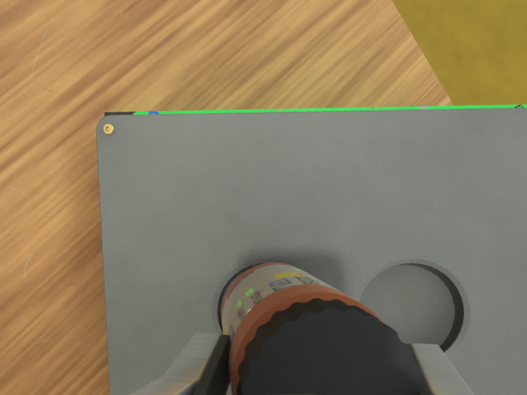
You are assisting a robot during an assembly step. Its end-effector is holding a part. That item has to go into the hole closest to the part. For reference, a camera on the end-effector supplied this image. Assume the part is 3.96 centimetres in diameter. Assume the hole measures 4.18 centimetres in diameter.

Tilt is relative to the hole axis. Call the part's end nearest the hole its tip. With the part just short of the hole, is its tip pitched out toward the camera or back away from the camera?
Back away from the camera

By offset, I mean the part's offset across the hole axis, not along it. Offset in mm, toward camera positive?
4.3 mm

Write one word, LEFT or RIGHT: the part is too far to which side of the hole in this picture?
RIGHT

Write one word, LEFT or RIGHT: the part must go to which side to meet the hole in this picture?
LEFT

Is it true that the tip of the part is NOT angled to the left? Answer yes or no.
no

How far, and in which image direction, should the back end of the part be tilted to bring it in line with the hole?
9° to the left

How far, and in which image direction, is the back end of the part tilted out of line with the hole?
9° to the right
